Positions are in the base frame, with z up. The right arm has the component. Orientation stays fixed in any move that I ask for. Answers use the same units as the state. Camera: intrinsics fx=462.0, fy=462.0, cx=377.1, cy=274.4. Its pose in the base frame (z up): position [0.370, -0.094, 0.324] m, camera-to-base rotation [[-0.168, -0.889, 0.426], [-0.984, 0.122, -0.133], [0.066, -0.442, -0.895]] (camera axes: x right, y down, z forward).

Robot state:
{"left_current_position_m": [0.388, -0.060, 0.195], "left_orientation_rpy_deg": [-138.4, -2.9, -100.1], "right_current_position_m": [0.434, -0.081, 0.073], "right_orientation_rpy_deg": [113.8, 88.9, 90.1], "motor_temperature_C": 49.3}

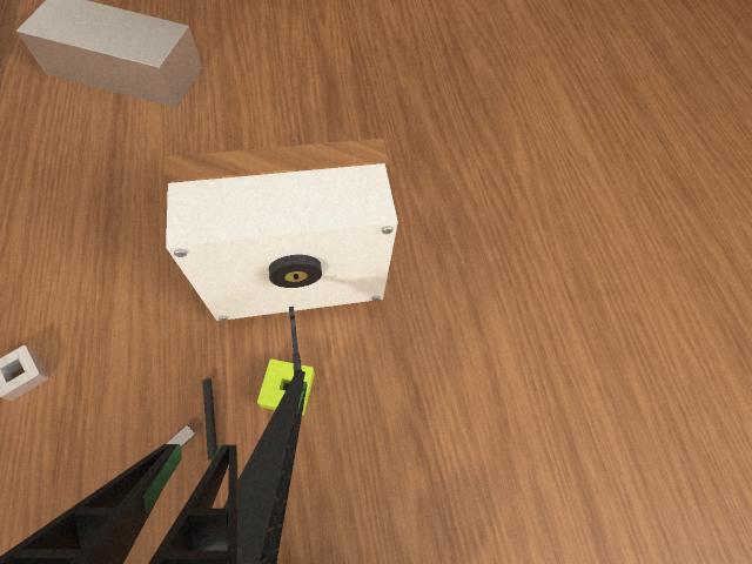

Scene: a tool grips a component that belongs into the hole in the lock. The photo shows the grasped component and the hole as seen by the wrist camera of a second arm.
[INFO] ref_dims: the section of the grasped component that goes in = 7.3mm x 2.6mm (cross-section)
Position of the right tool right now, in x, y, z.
[0.434, -0.081, 0.073]
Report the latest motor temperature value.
49.3 C
